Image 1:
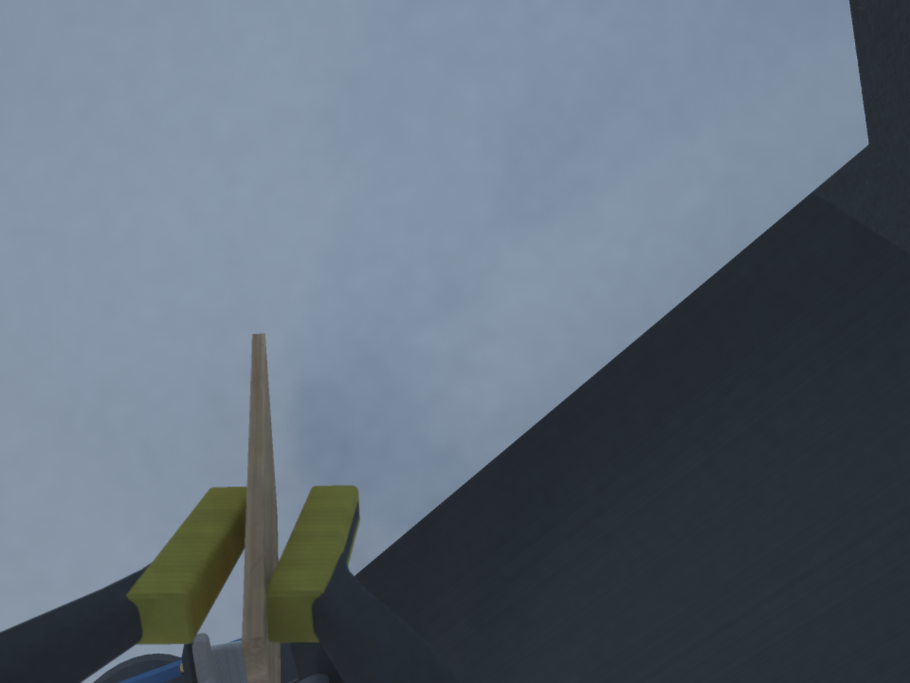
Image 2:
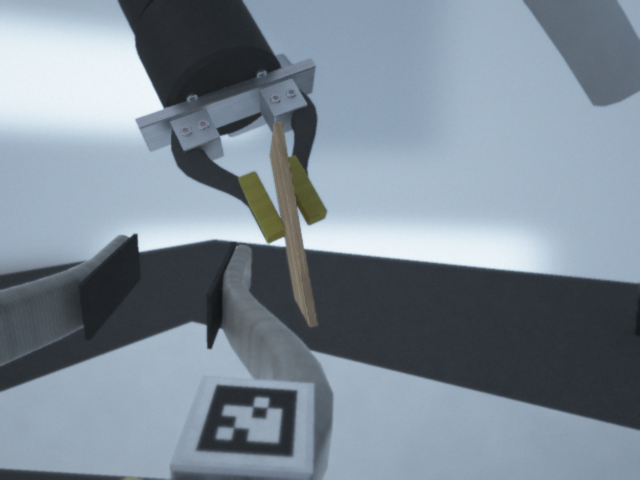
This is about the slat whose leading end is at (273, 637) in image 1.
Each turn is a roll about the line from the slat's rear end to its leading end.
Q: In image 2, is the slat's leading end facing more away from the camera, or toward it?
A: toward

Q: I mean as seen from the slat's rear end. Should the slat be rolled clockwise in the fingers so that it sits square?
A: yes

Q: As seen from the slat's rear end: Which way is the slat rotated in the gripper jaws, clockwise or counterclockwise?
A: counterclockwise

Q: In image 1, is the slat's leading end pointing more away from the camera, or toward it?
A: away

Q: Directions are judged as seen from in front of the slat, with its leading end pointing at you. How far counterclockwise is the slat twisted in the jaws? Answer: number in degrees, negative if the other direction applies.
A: -14
